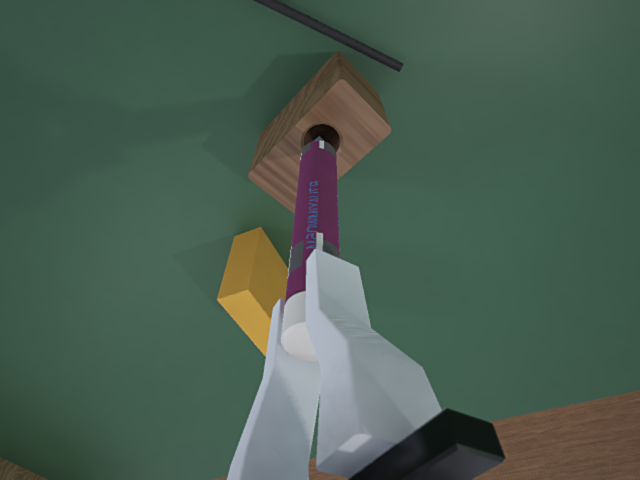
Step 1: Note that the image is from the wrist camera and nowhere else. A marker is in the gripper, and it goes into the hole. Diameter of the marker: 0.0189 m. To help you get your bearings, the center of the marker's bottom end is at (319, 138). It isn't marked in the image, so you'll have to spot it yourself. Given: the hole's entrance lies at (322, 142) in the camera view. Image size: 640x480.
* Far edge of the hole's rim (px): (321, 159)
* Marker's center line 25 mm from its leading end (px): (318, 158)
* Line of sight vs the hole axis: 24°
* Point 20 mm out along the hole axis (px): (322, 158)
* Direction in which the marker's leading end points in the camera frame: [0.01, -0.63, 0.77]
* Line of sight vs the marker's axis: 25°
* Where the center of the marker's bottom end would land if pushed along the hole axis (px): (319, 136)
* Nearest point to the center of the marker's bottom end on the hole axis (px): (322, 144)
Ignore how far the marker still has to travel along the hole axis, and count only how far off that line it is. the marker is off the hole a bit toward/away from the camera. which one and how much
toward, 4.1 mm
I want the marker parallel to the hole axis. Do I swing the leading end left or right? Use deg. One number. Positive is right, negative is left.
-1
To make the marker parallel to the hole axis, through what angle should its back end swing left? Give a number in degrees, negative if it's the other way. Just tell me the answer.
-1
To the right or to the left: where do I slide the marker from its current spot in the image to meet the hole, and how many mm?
To the right, 1.6 mm
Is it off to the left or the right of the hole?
left
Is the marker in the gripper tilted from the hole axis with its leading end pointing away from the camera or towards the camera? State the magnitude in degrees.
1° towards
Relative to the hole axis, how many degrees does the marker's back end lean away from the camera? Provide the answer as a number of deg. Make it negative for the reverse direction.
1
